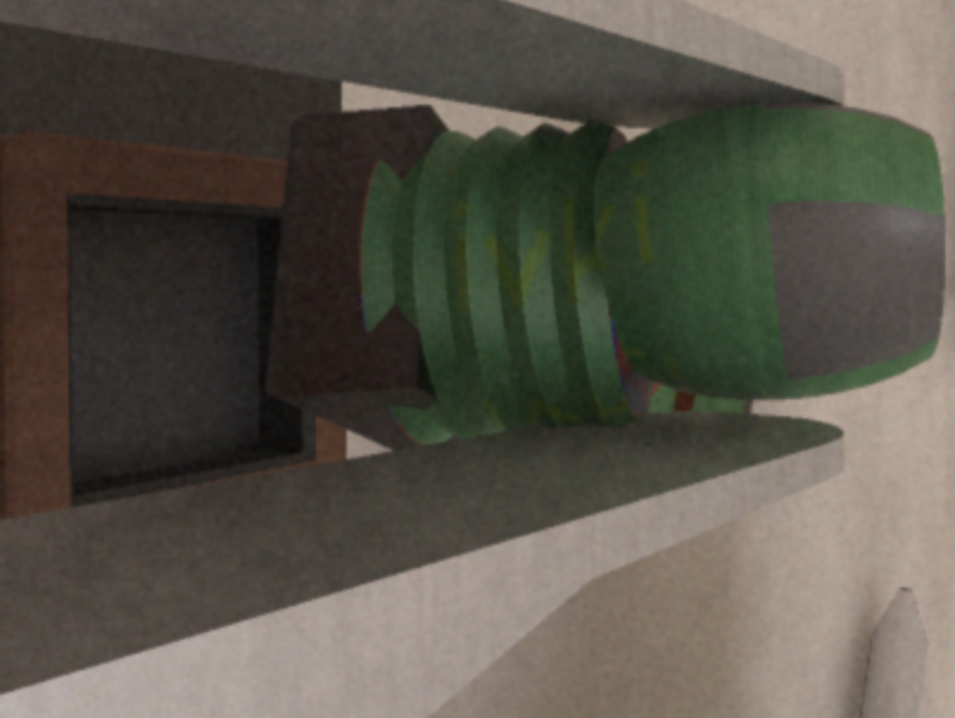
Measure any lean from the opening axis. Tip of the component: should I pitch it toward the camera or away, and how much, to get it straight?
Away, 21.5°
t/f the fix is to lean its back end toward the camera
true
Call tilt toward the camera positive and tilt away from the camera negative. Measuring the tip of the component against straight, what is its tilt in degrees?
+21.5°
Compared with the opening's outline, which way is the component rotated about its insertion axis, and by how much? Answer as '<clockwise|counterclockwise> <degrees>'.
clockwise 18.1
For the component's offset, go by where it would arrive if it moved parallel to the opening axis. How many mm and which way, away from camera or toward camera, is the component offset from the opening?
5 mm toward the camera.
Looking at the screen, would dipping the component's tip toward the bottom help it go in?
No
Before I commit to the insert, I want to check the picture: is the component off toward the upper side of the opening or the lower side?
It's off toward the upper side in the picture.
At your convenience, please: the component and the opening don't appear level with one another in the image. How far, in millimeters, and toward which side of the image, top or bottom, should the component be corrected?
Toward the bottom, 3 mm
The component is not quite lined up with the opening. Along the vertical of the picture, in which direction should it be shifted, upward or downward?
Downward
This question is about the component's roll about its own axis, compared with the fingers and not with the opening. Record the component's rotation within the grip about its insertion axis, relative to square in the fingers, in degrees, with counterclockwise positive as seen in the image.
-19.1°
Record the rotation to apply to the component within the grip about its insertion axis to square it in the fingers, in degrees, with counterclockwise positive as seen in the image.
+19.1°
